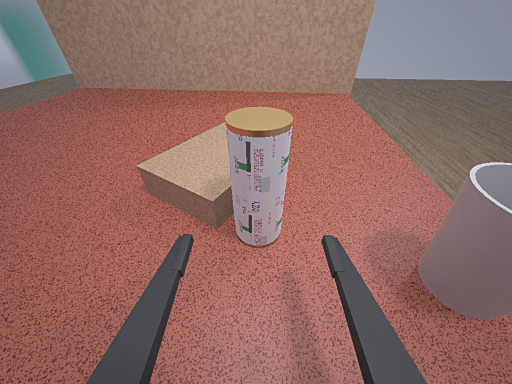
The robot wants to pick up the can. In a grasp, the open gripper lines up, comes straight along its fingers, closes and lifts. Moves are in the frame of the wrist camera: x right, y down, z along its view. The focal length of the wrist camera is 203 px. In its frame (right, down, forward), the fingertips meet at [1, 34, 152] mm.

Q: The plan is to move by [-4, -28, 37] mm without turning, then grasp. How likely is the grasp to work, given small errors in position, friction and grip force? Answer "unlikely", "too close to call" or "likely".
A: unlikely

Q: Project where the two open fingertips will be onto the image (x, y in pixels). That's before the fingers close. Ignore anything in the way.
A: [200, 198] and [304, 198]
